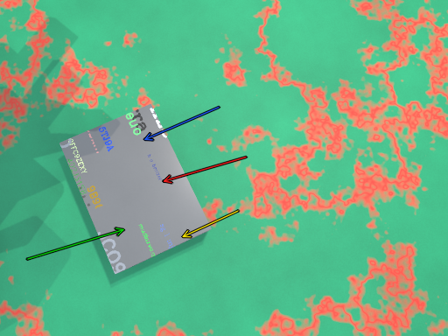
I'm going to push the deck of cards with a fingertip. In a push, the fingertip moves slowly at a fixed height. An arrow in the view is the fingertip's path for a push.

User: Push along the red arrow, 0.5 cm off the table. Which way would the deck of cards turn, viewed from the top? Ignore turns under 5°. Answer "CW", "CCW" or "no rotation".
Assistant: no rotation
